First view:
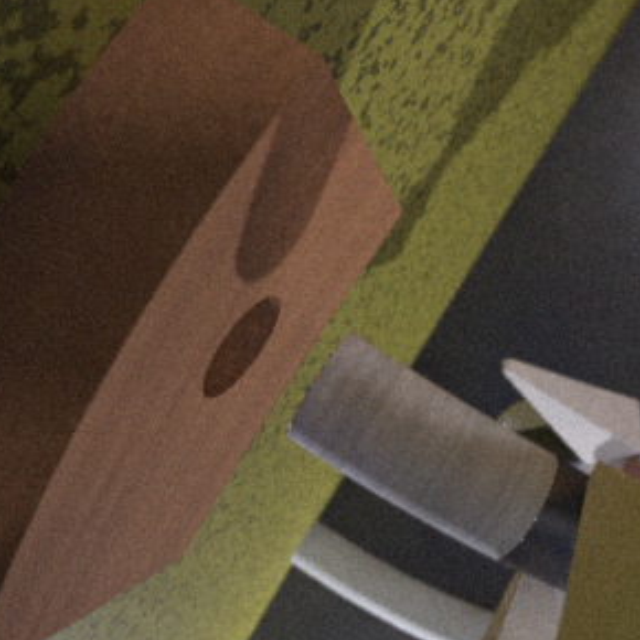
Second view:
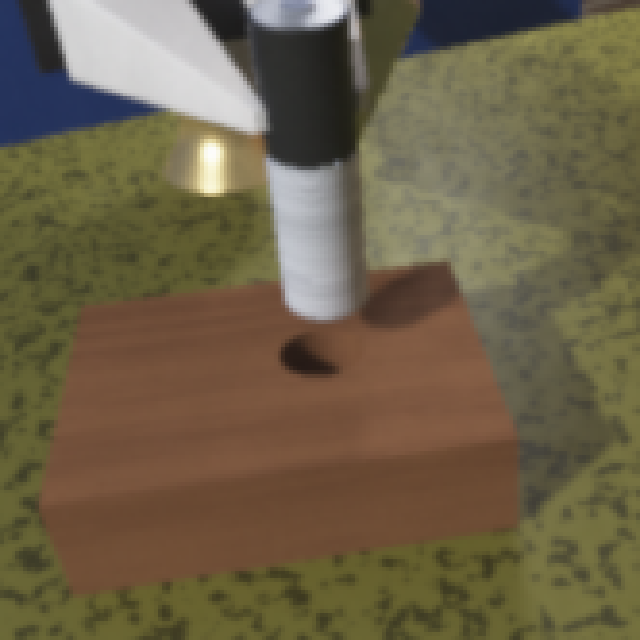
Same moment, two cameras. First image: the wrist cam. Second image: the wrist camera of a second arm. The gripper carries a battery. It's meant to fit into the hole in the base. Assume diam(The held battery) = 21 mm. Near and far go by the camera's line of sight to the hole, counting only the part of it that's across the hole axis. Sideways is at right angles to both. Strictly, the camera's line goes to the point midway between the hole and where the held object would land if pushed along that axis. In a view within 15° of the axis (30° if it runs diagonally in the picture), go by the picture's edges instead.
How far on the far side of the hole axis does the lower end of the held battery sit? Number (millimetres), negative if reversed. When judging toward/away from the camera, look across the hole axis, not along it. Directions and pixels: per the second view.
2.2

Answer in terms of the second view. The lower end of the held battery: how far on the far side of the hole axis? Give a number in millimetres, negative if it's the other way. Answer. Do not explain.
2.2

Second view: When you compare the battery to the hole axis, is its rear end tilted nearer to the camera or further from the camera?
nearer

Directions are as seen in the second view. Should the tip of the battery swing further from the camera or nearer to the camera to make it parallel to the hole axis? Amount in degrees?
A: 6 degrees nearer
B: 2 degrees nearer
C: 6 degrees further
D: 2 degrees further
A

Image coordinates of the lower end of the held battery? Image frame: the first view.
(318, 383)

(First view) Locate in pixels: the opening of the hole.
(242, 347)

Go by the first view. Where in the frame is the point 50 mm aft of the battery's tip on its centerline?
(571, 531)

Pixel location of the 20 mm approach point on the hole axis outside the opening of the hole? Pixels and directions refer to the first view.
(334, 415)

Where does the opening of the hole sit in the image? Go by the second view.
(322, 352)

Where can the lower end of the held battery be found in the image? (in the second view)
(327, 295)

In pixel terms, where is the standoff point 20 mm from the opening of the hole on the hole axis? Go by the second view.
(312, 284)

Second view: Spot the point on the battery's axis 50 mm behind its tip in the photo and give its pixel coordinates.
(307, 104)

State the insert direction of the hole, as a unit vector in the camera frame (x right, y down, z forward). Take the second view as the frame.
[0.05, 0.78, 0.62]

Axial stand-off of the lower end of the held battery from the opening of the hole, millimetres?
15.0 mm

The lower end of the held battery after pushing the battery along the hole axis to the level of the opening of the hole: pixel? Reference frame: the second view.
(334, 346)

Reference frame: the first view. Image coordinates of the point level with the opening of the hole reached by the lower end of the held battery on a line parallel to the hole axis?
(248, 331)

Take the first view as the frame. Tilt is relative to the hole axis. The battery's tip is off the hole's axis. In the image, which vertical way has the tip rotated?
Down

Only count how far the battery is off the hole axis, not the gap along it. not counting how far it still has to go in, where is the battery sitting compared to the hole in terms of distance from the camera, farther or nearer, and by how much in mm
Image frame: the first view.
nearer, 2.7 mm

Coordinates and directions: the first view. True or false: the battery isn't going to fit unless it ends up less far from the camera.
False
